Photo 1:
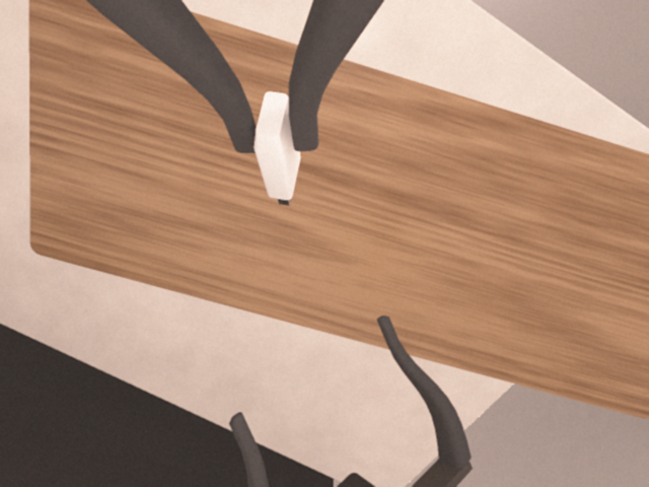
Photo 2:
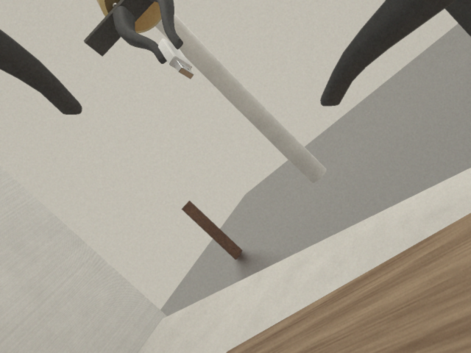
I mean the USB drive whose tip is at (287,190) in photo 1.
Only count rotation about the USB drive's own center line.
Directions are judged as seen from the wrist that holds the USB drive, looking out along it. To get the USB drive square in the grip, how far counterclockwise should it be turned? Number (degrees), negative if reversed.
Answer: 12
